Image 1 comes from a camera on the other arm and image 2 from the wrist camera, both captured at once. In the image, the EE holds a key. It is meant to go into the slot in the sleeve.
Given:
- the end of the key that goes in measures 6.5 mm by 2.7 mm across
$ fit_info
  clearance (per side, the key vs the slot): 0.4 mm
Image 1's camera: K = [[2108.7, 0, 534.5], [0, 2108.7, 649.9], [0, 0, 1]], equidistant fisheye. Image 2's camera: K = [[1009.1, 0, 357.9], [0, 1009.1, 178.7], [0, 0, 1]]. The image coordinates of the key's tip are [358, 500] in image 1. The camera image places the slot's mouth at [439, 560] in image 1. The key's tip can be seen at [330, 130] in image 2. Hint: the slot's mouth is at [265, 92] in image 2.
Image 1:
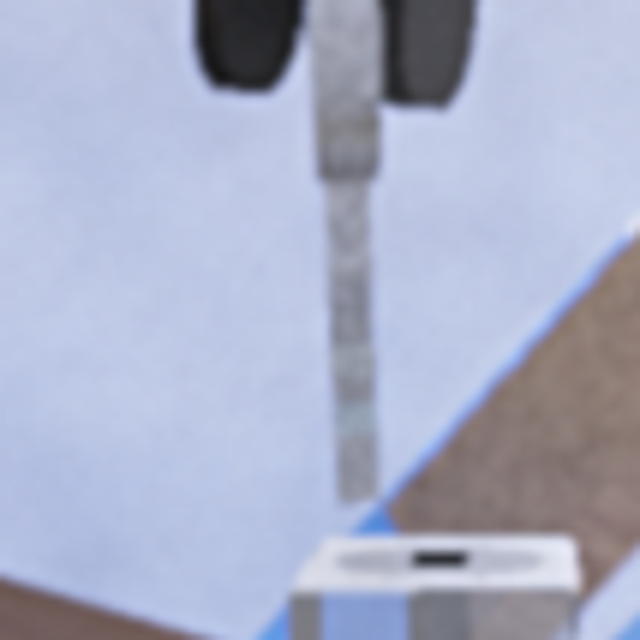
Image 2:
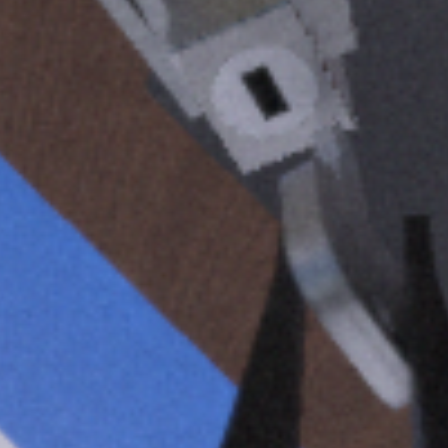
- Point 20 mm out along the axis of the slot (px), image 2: [276, 194]
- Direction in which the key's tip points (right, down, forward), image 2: [-0.11, -0.51, 0.85]
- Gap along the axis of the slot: 2.7 mm
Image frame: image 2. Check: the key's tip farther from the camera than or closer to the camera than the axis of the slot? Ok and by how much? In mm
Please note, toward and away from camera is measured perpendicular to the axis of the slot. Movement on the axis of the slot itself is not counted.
Farther, 4.9 mm
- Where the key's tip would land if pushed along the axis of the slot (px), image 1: [358, 543]
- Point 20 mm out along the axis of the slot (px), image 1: [437, 218]
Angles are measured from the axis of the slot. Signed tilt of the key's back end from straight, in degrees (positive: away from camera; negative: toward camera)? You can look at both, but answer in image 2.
-6°
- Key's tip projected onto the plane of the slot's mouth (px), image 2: [328, 117]
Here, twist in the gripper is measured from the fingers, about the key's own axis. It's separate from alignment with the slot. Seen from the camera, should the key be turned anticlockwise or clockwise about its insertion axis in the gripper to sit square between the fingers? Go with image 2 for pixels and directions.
Clockwise
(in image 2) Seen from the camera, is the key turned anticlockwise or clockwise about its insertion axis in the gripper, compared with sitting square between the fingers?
Anticlockwise
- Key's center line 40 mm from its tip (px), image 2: [368, 343]
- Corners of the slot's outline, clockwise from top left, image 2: [239, 75], [265, 63], [291, 109], [265, 120]
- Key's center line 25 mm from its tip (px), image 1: [342, 94]
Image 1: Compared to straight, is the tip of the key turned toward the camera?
No
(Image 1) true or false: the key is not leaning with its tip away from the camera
false
